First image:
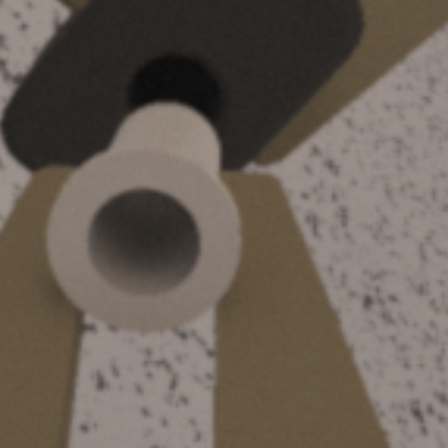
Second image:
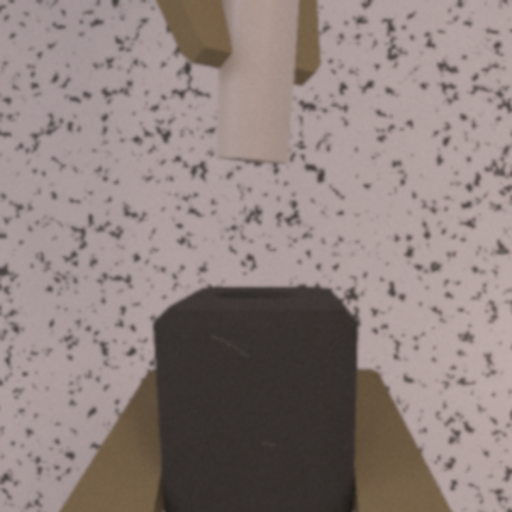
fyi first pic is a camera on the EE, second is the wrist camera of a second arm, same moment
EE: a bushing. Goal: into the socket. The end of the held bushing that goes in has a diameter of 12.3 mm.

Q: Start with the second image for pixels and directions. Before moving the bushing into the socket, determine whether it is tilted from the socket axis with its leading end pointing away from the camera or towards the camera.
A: Away
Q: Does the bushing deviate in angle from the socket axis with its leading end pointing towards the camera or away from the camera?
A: Away
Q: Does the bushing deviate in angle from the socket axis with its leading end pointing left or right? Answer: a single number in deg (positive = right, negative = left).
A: -4
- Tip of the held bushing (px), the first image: [166, 156]
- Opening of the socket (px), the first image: [173, 103]
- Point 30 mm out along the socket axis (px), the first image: [162, 178]
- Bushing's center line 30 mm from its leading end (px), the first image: [147, 230]
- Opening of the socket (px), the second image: [254, 294]
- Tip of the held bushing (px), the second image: [252, 160]
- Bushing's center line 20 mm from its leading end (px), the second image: [258, 25]
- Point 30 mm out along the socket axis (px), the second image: [251, 111]
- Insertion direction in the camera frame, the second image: [0.00, 0.96, 0.27]
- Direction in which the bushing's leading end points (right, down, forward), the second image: [-0.08, 0.94, 0.33]
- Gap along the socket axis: 22.4 mm
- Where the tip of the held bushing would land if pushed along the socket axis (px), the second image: [254, 294]
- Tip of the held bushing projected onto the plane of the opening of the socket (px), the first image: [173, 103]
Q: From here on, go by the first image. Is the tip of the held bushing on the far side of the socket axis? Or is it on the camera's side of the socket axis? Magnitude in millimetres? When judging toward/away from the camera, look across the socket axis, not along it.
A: 0.0 mm
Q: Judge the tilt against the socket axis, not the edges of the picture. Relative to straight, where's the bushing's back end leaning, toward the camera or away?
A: It's leaning toward the camera.
